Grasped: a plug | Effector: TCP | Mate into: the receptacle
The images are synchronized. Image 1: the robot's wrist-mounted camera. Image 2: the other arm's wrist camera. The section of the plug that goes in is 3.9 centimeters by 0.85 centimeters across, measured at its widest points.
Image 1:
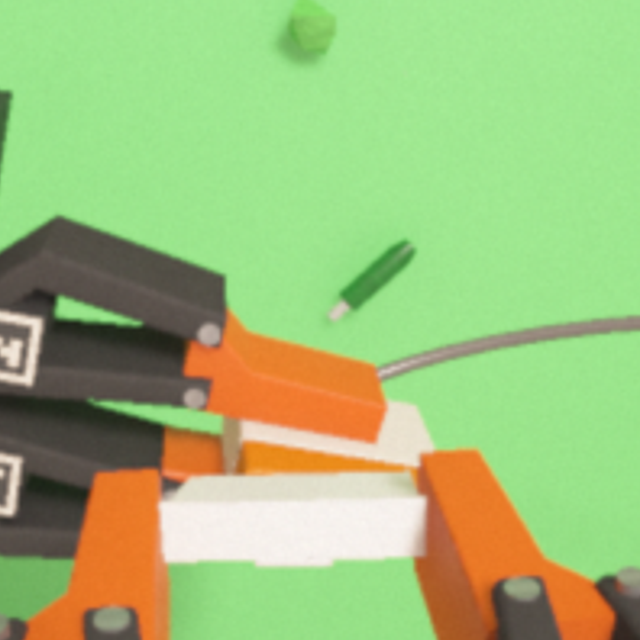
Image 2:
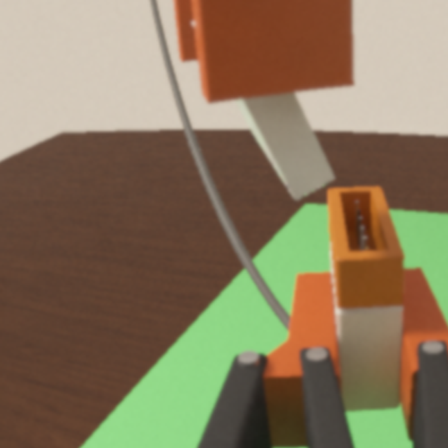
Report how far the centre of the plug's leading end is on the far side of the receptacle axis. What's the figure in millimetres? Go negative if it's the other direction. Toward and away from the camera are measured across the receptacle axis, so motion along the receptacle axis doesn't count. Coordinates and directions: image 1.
-22.8

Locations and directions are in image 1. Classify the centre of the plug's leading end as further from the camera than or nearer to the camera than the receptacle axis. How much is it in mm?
22.8 mm nearer

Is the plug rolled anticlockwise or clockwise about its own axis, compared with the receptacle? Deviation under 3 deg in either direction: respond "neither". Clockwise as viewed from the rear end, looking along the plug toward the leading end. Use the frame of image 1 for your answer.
anticlockwise

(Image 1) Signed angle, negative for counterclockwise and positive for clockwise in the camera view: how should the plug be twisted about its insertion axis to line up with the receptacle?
15°

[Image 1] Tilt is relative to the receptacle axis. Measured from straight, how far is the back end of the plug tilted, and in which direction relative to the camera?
24°, toward the camera

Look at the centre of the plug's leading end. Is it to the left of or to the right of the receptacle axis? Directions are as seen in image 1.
left

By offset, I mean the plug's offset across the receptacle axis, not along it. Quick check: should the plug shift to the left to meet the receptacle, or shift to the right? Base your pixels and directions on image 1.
It should shift to the right.

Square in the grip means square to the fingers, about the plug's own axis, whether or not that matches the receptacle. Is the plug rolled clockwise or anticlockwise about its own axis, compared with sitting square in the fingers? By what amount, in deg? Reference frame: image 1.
1 deg clockwise

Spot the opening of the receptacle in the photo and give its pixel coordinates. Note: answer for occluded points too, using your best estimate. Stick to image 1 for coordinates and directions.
(346, 517)

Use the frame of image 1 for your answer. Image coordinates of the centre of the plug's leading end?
(301, 497)

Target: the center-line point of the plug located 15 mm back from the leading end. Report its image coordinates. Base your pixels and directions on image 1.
(297, 512)

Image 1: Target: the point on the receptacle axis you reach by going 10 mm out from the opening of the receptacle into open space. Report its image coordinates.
(353, 544)

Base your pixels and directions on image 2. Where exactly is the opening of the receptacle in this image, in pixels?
(361, 217)

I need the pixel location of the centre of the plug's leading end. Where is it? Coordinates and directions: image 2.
(287, 150)

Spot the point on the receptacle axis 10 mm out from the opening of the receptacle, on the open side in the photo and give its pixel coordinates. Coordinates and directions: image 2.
(360, 180)

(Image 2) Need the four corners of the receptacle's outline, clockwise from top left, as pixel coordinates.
(339, 191), (371, 190), (389, 250), (348, 252)

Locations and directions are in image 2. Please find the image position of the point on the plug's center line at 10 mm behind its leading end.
(268, 112)

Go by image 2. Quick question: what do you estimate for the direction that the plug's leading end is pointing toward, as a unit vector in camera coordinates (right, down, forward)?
[0.37, 0.68, 0.63]

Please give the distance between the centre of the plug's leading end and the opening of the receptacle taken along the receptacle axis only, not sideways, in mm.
23.4

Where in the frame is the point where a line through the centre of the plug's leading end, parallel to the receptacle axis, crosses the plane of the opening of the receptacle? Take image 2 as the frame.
(293, 249)

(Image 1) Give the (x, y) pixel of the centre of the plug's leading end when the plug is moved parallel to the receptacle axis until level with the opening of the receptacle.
(287, 434)
